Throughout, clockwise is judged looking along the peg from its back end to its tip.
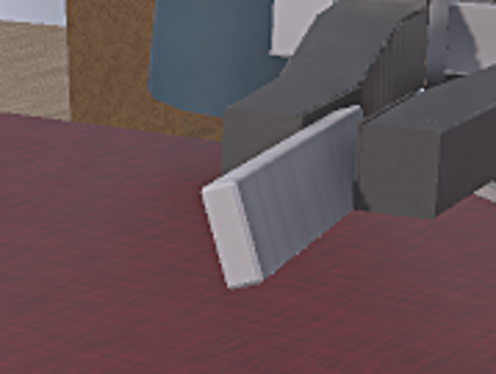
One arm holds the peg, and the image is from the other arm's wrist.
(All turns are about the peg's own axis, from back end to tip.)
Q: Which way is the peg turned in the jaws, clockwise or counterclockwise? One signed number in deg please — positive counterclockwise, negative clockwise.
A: -19.5
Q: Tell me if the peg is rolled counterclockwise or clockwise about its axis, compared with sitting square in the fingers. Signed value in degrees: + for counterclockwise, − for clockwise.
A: -19.5
